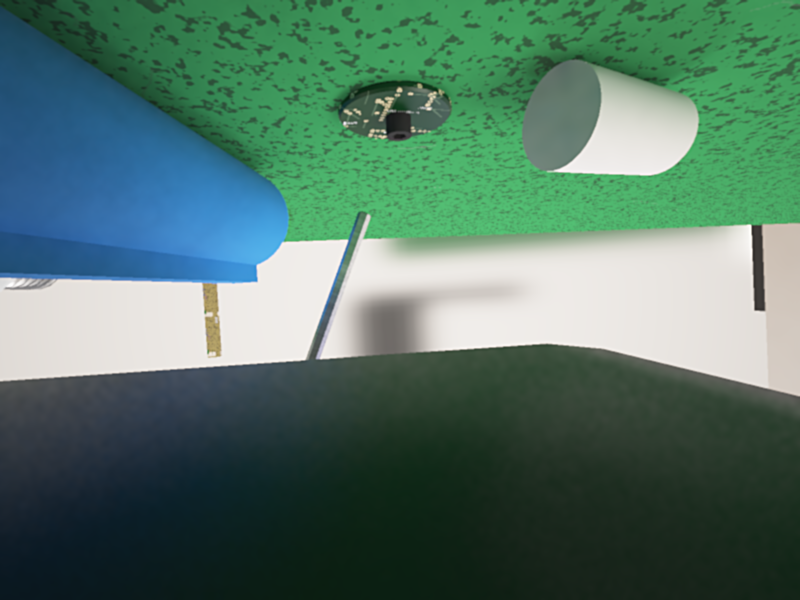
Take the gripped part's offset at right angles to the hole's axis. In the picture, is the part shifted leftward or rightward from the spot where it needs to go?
It's shifted leftward.
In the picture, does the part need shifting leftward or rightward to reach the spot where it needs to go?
It needs shifting rightward.
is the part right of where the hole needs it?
no
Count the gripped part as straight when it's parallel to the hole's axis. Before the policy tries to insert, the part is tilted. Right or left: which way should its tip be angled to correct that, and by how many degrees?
Left, 22.5 degrees
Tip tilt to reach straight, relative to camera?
4.9° toward the camera.
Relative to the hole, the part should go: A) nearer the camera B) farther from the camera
B
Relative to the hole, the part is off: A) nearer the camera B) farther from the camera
A
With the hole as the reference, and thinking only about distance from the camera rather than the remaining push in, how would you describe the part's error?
Closer to the camera than the target
